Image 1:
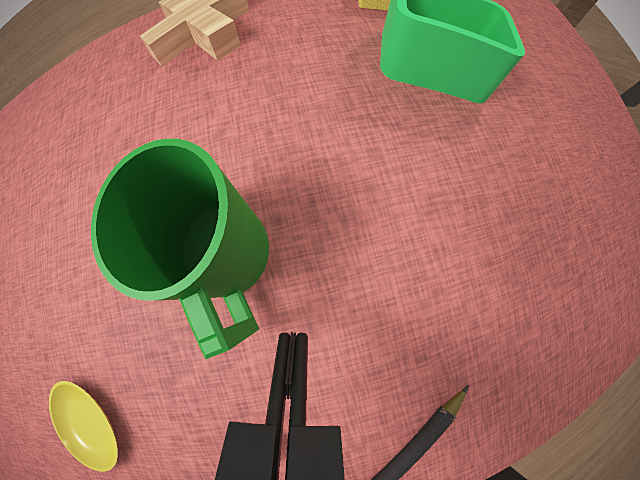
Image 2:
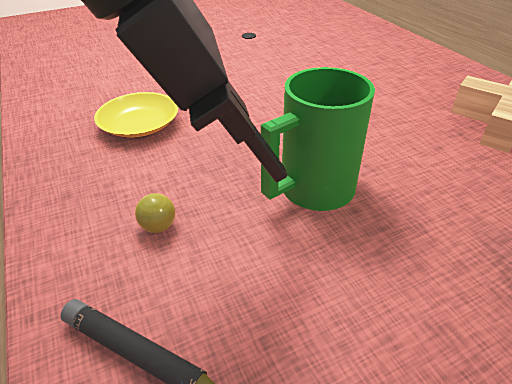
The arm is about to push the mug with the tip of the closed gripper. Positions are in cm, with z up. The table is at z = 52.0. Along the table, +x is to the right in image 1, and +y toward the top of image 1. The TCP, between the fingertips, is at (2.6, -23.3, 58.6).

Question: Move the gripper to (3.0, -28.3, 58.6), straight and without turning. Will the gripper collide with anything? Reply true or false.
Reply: false

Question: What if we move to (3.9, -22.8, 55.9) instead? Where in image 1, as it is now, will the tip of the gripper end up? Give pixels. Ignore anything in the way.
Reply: (320, 323)

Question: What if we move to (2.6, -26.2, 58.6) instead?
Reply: (294, 397)

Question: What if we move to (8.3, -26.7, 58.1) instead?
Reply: (408, 398)

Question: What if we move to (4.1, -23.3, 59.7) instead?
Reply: (327, 344)
